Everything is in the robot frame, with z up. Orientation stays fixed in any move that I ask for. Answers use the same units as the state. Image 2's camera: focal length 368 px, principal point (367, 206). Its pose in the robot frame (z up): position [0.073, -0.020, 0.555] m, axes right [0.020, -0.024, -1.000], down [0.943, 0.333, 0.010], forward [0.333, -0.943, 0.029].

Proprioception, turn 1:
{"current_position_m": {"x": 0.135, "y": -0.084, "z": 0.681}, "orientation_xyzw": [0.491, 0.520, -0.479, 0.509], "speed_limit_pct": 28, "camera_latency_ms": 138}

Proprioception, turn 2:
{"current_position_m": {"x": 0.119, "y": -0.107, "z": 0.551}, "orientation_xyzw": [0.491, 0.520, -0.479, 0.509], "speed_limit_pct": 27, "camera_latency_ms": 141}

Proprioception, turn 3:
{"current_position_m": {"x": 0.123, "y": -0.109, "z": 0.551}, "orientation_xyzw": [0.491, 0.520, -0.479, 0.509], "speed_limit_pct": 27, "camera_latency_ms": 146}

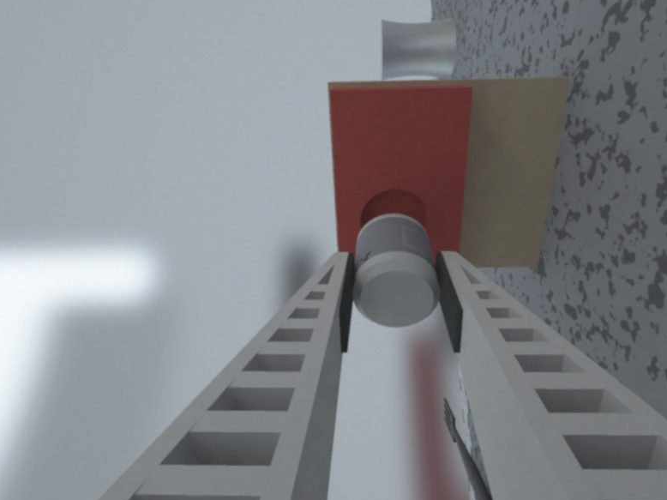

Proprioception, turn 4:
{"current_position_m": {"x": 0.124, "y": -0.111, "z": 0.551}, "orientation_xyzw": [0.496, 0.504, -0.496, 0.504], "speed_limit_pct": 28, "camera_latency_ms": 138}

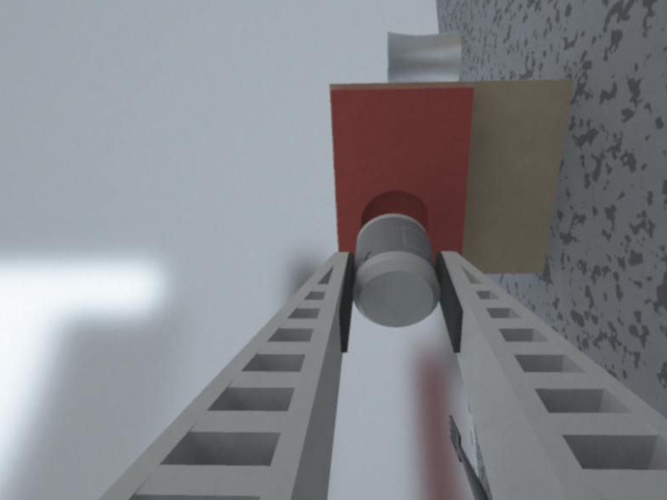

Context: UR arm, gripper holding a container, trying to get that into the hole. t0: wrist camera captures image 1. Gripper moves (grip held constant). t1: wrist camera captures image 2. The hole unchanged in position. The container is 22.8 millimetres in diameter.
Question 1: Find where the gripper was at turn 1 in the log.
{"x": 0.135, "y": -0.084, "z": 0.681}
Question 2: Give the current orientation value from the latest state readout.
[0.496, 0.504, -0.496, 0.504]
